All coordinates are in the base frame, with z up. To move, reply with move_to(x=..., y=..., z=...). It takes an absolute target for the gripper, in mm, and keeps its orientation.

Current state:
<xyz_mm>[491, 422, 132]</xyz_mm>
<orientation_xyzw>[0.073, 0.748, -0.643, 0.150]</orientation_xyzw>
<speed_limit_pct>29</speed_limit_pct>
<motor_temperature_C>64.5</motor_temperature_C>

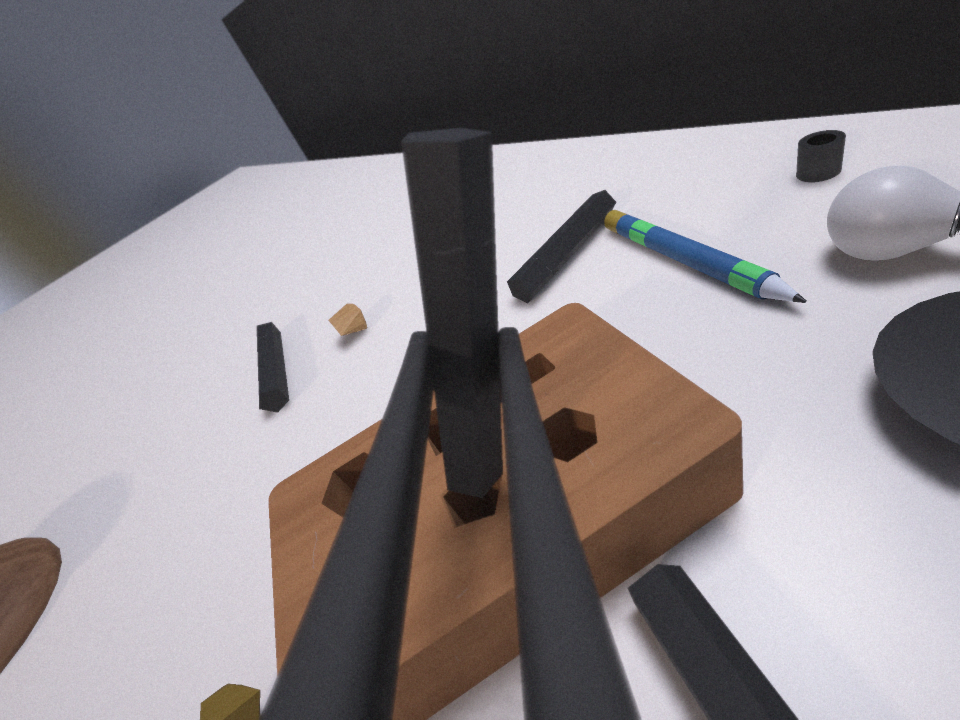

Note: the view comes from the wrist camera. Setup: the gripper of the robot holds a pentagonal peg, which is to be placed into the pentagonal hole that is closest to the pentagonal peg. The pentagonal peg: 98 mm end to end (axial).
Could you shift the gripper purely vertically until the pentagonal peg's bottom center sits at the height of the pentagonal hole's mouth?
move_to(x=491, y=422, z=124)

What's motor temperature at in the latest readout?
64.5 C

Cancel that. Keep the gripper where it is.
move_to(x=491, y=422, z=132)
